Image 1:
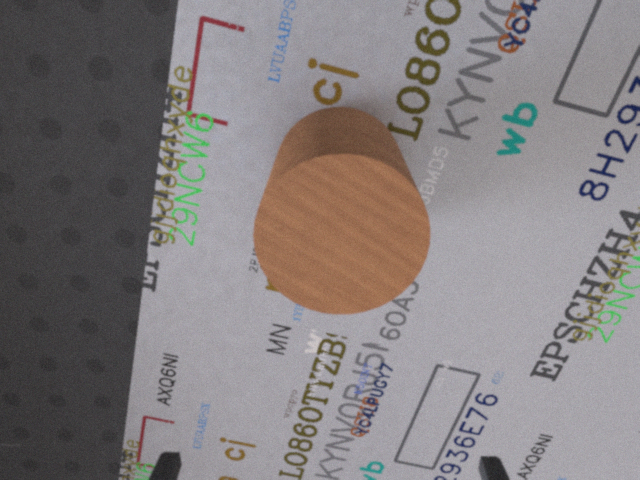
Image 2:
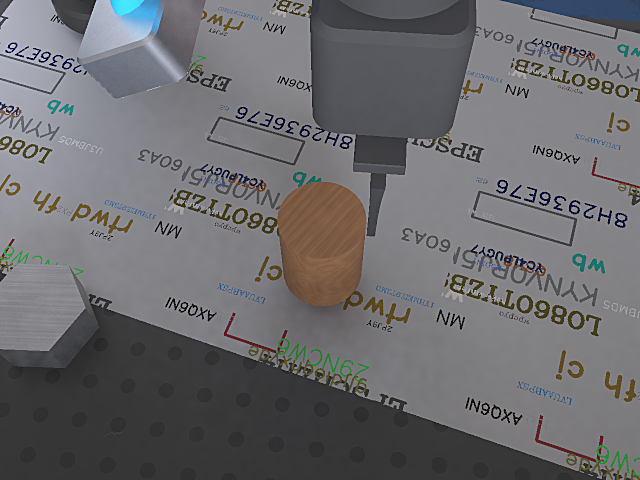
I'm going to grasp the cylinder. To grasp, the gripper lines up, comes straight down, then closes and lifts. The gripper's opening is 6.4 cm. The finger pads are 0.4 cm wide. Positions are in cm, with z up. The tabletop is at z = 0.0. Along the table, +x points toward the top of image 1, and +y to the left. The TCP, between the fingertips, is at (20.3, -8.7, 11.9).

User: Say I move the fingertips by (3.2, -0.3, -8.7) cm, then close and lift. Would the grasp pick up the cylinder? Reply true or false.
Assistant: true

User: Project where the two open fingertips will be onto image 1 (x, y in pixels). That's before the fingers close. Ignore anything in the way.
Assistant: (245, 183) and (432, 183)

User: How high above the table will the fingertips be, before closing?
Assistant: 3.1 cm
